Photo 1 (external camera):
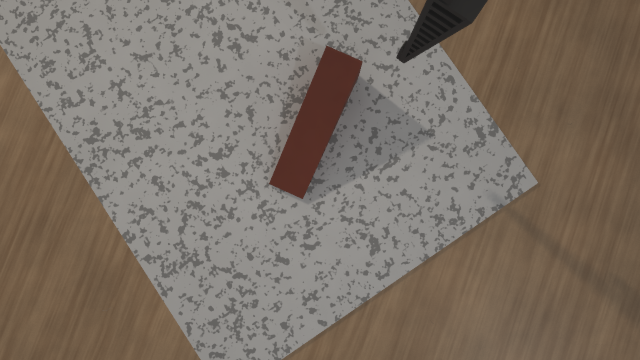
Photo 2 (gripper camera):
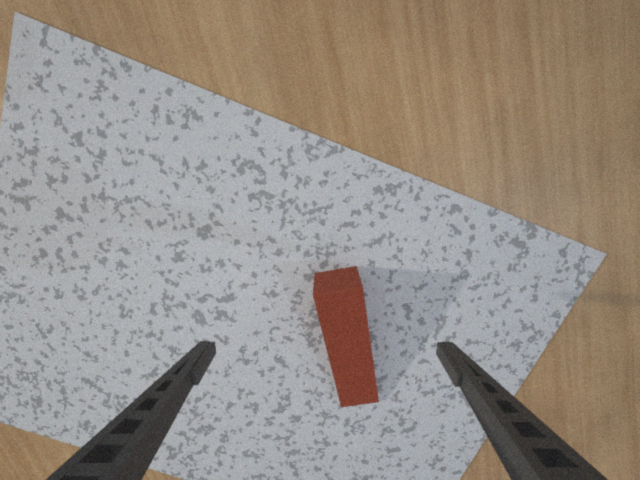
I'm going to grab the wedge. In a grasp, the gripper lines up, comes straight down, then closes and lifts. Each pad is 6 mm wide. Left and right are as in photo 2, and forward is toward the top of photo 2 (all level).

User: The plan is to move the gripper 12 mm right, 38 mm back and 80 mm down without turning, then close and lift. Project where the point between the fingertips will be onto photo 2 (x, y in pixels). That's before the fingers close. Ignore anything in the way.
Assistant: [342, 328]

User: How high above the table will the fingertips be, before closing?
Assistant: 16 mm

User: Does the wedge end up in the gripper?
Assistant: Yes

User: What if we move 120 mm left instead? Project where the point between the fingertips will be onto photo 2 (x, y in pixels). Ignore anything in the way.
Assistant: [40, 344]

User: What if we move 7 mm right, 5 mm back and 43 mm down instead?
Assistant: [338, 310]

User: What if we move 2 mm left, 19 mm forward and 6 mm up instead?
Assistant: [319, 312]

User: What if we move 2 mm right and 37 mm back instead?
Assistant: [329, 420]

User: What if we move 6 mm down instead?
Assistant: [325, 339]

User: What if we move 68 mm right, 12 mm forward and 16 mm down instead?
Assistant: [476, 303]

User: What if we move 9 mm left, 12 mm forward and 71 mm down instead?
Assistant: [310, 264]
